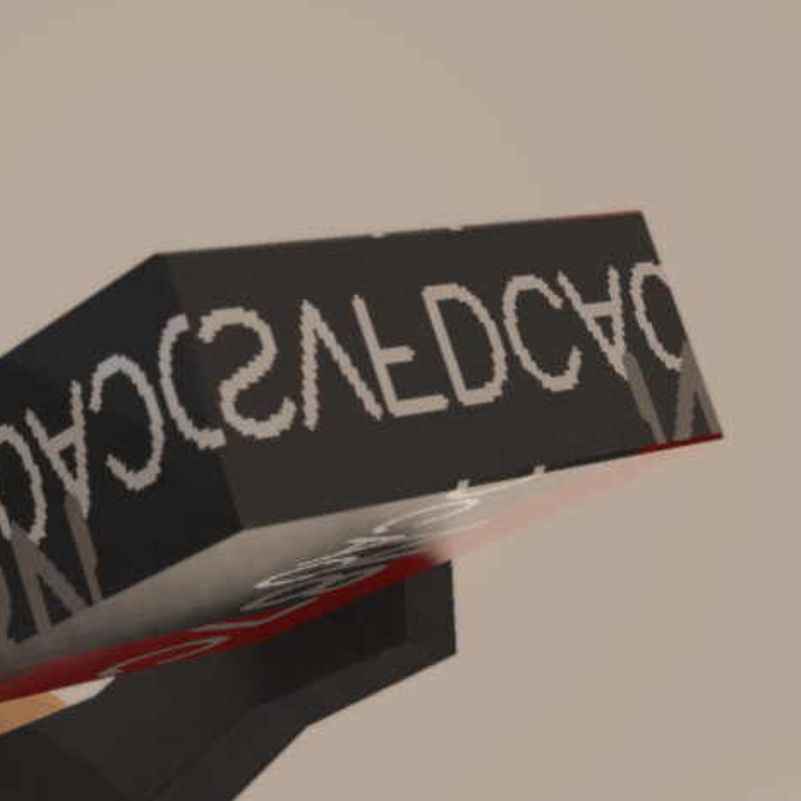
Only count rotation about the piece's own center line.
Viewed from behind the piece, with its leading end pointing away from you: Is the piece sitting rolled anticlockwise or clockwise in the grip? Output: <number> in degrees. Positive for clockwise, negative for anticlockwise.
22.2
